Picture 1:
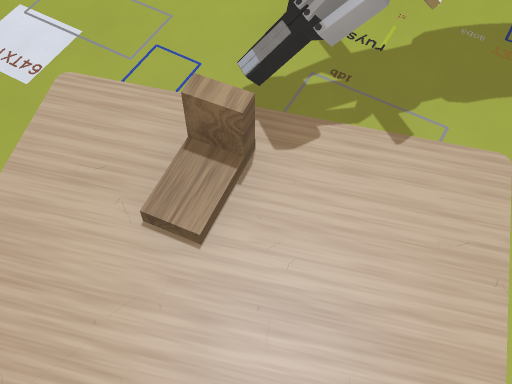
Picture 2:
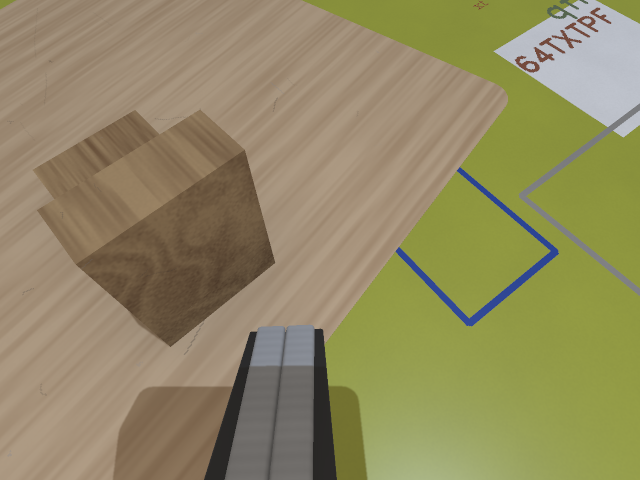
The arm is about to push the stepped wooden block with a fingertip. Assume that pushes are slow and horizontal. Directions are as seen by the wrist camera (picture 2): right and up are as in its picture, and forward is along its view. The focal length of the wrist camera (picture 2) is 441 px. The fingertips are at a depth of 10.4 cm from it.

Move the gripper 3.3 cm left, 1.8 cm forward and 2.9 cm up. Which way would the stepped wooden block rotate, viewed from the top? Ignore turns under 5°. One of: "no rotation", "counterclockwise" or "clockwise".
no rotation

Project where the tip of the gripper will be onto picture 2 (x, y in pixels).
(175, 235)

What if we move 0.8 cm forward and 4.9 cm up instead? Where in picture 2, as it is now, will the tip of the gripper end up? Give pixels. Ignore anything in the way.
(291, 159)
